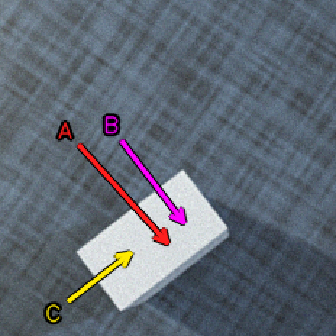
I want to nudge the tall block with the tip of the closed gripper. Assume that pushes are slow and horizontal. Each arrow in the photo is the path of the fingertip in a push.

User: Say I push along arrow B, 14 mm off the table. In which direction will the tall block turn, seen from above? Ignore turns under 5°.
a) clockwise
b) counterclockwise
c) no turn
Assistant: a
